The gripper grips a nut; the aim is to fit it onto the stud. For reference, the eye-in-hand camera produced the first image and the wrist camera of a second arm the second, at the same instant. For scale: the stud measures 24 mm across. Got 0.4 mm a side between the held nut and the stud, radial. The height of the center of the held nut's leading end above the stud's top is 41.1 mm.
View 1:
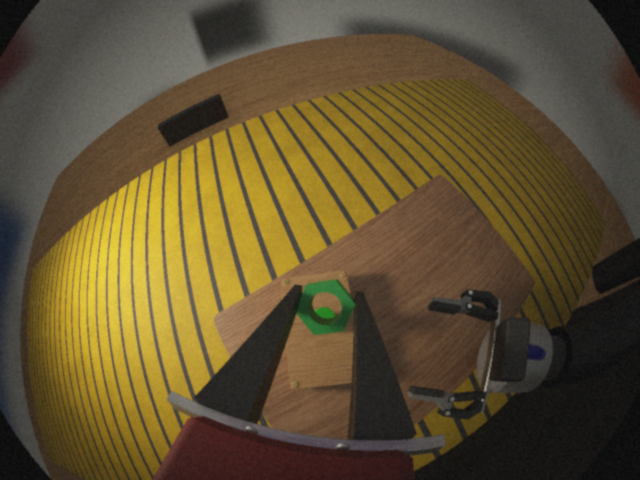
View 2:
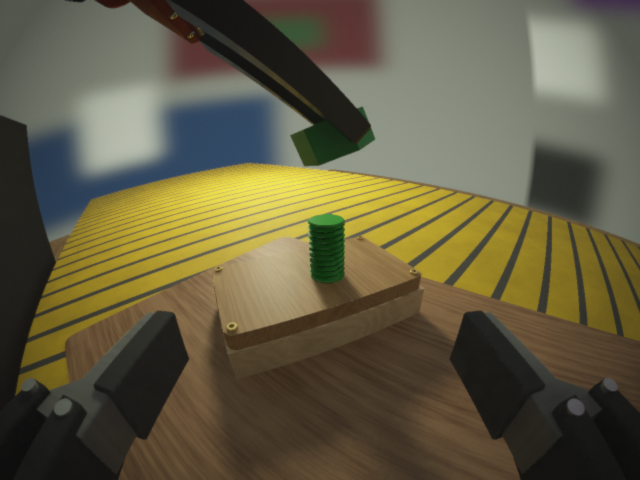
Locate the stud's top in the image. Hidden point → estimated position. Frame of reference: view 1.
(323, 318)
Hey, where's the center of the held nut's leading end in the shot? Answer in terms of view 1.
(327, 303)
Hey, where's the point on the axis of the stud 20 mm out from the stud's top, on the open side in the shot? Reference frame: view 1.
(322, 315)
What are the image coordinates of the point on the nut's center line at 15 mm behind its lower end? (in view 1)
(325, 307)
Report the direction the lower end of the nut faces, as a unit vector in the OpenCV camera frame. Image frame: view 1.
[0.16, 0.12, 0.98]
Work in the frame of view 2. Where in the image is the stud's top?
(326, 219)
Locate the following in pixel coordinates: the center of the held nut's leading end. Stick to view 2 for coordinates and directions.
(339, 152)
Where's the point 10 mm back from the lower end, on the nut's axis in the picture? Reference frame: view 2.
(332, 136)
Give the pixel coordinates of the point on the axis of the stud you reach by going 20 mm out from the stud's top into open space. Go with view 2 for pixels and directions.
(325, 187)
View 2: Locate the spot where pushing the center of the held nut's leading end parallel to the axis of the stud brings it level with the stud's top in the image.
(340, 220)
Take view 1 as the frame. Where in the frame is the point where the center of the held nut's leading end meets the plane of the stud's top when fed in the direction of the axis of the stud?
(328, 310)
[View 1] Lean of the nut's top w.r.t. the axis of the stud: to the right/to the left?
left
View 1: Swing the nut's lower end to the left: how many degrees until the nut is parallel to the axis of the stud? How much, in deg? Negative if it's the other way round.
+5
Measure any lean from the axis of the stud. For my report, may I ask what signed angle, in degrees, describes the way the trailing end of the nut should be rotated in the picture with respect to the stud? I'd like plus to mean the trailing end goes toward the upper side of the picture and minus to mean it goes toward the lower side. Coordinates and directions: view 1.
+21°
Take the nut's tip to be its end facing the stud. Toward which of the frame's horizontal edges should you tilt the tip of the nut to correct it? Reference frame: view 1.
Toward the bottom edge
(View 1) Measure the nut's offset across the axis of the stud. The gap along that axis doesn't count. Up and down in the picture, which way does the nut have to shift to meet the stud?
Down
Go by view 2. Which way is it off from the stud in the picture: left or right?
Right
